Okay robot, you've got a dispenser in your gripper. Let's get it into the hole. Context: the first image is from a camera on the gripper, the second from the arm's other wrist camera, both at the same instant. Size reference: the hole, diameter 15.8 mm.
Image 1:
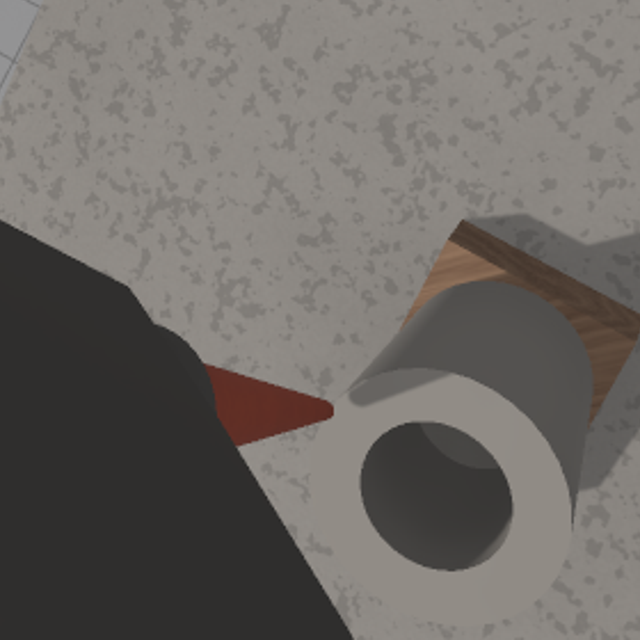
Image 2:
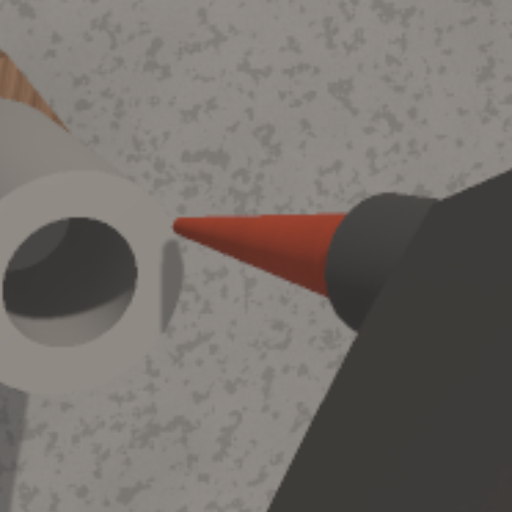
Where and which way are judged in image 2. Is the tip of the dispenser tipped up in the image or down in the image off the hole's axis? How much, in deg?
4° down
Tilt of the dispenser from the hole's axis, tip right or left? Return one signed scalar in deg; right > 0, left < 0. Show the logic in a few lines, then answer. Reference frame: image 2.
Tip at [180, 226]
30 mm back along its center line: [319, 252]
If it were straight, that would be at [253, 283]
The difference has a component of 70.2 px right
At about 9.0 px/mm, that's 70.2 / 9.0 = 7.8 mm
Its rear end leans asin(7.8 / 30) = 15° that way, so its tip points left
=> -15
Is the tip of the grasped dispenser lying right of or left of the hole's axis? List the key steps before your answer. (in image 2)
Tip at [180, 226], hole at [71, 282]
Gap along the axis ≈ 2.9 mm
Pushed straight in, it lands at [174, 221]
Its miss has a component of 104.1 px right
Scale that way ≈ 8.35 px/mm
Offset = 104.1 / 8.35 = 12.5 mm
=> Right
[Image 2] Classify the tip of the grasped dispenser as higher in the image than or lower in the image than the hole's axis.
Higher
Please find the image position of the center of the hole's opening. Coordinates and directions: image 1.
[434, 495]
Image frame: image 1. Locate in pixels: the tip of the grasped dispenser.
[325, 409]
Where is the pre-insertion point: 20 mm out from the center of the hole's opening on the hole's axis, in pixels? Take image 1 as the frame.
[405, 555]
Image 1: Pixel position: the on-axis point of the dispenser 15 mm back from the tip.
[268, 409]
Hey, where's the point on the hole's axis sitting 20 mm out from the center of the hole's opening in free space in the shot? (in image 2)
[107, 324]
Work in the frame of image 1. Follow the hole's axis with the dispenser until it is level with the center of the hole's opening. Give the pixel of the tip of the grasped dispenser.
[330, 404]
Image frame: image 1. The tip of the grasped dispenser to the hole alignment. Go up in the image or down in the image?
Down
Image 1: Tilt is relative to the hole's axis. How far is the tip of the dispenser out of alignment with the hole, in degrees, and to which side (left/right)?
10 degrees, right
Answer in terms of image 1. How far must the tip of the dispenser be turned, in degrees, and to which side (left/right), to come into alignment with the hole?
10 degrees, left
